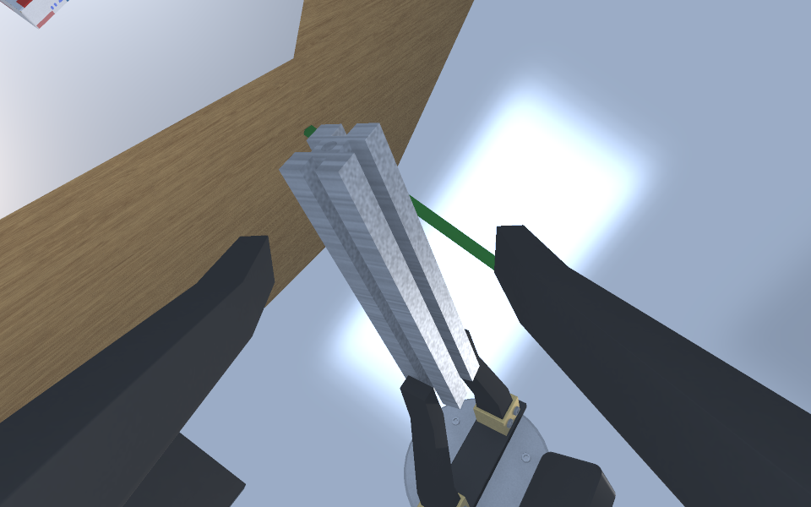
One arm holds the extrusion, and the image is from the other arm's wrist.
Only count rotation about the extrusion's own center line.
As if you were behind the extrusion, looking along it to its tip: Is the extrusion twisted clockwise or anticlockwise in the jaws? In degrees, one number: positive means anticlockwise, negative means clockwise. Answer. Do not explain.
-7
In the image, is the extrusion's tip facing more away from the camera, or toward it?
Toward
